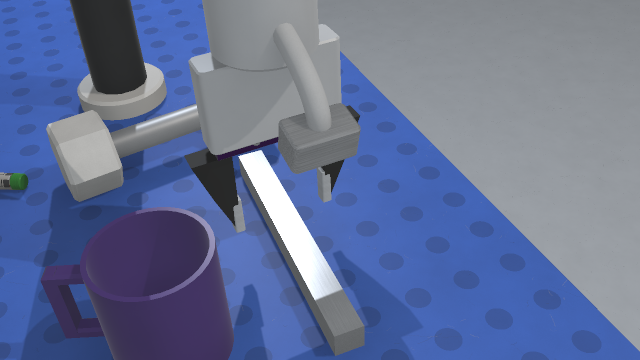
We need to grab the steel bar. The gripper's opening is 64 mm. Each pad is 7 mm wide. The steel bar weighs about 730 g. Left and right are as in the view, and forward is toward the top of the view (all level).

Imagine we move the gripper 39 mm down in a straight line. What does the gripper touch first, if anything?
The table
